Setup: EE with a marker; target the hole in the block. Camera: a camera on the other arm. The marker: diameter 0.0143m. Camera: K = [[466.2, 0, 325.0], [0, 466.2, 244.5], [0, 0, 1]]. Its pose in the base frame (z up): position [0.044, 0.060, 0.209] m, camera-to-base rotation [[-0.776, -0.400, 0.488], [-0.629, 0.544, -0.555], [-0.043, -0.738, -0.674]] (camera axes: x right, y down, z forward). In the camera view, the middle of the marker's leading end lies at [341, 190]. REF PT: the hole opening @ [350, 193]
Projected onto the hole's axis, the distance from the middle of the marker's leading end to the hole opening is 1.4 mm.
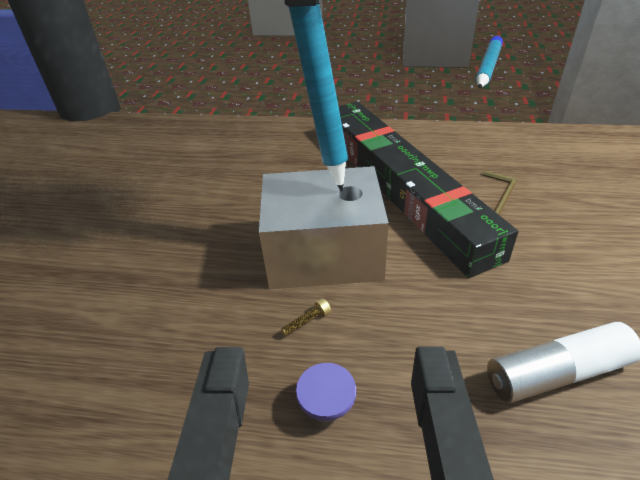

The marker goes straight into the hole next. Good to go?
No. Swing the marker's upper end 9° right and 6° to the near side, pivoting on its lower end. Shift the marker 0.50 cm right and 0.10 cm to the near side. Then guide it straight in.
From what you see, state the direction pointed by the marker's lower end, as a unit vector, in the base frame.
[-0.18, -0.02, -0.98]
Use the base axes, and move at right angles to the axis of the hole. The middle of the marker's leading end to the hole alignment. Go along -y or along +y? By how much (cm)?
0.23 cm -y
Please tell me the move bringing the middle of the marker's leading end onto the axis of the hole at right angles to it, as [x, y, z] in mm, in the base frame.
[-4.6, -2.3, 0.0]
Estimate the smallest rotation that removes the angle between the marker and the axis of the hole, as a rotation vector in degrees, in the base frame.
[1, -10, 0]
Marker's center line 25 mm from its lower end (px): [333, 152]
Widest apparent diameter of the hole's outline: 25 px
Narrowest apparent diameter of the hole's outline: 15 px
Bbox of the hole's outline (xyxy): [337, 186, 362, 201]
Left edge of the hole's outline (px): [337, 193]
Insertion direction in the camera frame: [0.04, 0.74, 0.67]
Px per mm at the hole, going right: 1.7
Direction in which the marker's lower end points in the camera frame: [0.19, 0.79, 0.58]
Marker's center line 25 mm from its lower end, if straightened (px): [340, 153]
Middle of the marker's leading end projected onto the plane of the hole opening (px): [341, 192]
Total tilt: 10°
